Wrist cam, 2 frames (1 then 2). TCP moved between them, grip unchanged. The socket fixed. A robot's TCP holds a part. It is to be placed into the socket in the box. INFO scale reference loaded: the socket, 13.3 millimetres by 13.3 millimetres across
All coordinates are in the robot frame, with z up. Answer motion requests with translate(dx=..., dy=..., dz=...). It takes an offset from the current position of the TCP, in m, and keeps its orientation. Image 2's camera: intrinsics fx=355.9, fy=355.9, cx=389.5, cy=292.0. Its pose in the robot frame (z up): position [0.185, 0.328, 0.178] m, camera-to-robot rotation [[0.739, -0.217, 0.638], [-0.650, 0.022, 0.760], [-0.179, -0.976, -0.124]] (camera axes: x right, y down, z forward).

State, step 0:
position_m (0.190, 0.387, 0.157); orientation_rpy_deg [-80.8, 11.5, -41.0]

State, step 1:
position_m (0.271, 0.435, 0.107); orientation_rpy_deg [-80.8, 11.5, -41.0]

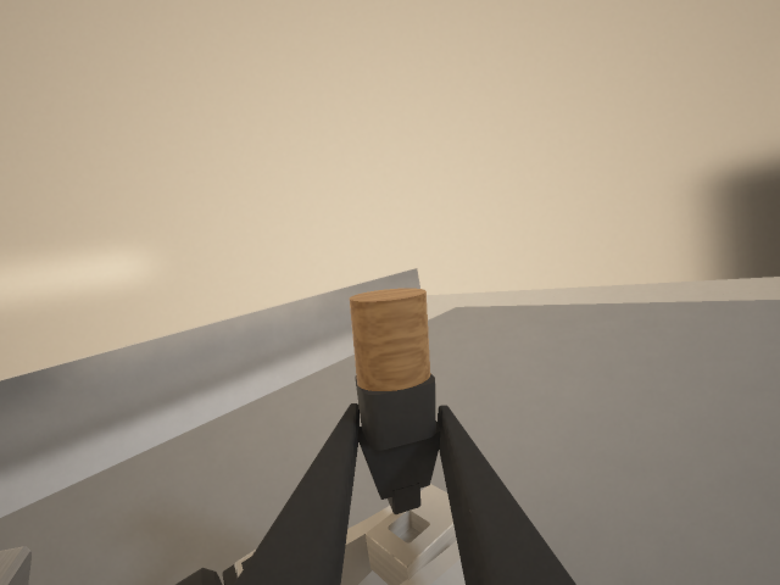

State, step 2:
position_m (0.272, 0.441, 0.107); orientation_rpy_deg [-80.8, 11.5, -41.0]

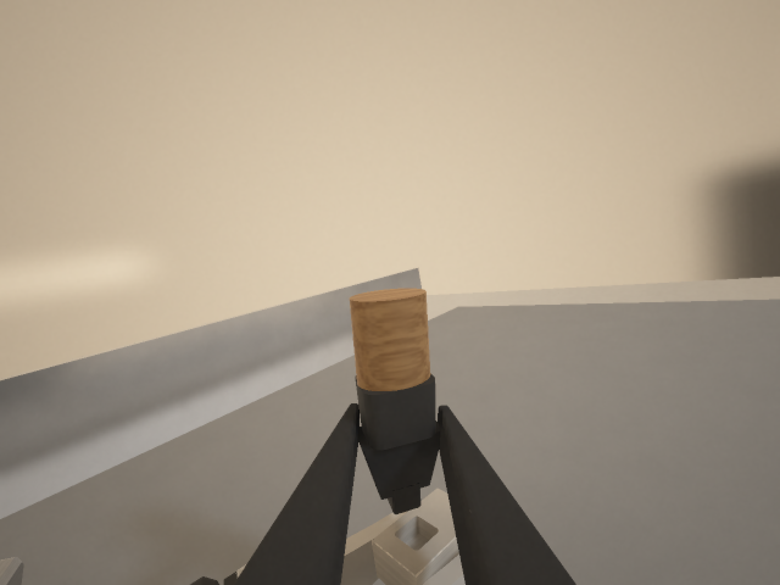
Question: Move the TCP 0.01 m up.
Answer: translate(dx=0.000, dy=0.000, dz=0.010)
